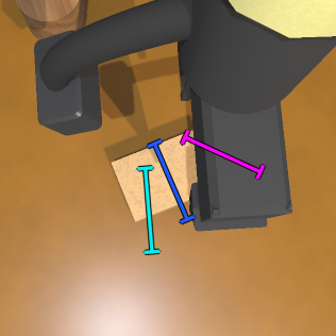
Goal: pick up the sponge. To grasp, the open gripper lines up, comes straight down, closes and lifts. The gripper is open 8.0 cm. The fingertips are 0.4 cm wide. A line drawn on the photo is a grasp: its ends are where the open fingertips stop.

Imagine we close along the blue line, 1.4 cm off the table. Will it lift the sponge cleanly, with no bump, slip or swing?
Yes
